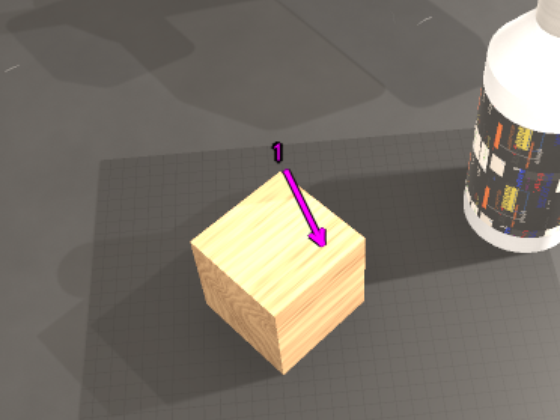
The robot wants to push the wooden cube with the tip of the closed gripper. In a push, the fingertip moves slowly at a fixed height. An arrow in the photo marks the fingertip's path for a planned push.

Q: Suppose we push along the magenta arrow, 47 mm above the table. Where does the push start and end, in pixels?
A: From [286, 171] to [322, 243]

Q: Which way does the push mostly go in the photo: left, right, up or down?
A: down

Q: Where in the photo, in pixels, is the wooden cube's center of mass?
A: [281, 272]

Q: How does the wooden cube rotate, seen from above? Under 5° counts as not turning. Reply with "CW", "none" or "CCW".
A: CW
